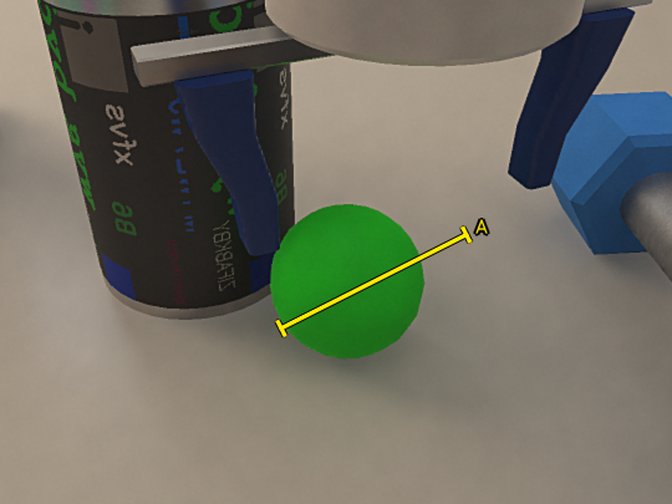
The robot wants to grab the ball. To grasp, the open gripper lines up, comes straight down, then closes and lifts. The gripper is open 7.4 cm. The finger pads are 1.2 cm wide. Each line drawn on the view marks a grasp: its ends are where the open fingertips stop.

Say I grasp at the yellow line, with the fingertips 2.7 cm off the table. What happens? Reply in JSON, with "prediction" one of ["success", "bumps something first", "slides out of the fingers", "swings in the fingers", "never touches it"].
{"prediction": "success"}
